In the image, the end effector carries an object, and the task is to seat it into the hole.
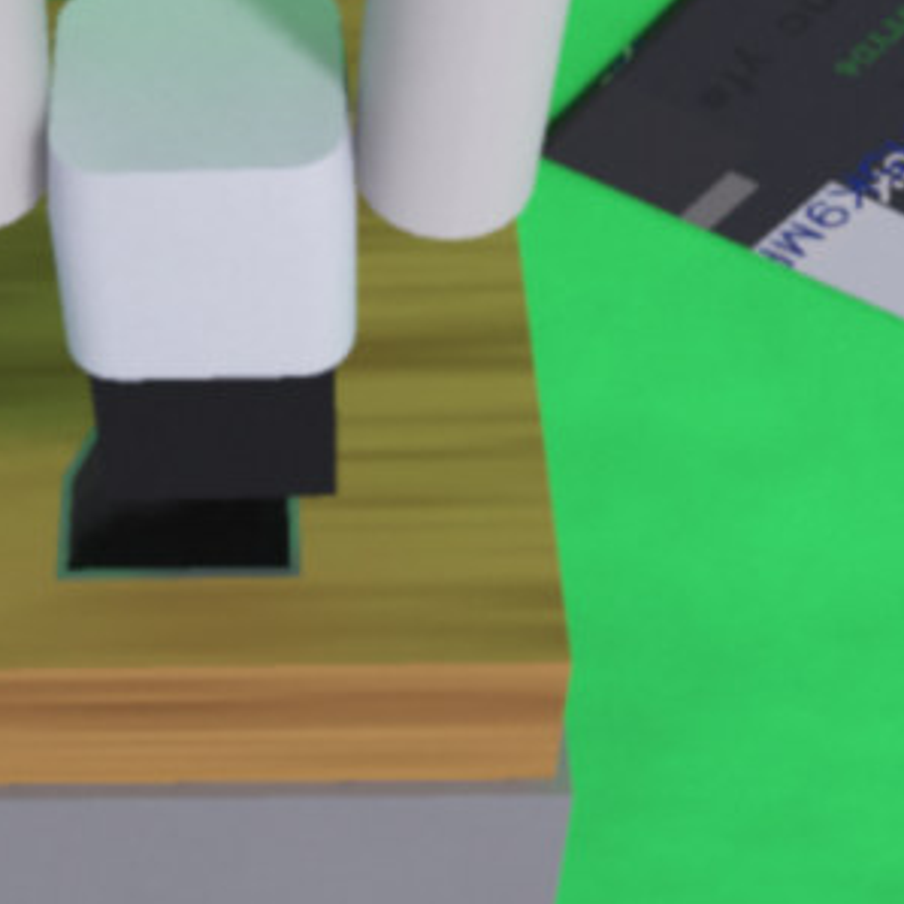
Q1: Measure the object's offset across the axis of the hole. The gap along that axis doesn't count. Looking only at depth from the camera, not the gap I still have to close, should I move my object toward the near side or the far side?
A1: Toward the far side.
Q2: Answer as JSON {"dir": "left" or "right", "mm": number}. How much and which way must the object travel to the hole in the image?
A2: {"dir": "left", "mm": 3.4}
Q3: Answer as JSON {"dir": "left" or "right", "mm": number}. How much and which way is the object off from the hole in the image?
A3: {"dir": "right", "mm": 3.4}
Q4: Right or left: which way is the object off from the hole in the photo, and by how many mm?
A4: Right, 3.4 mm
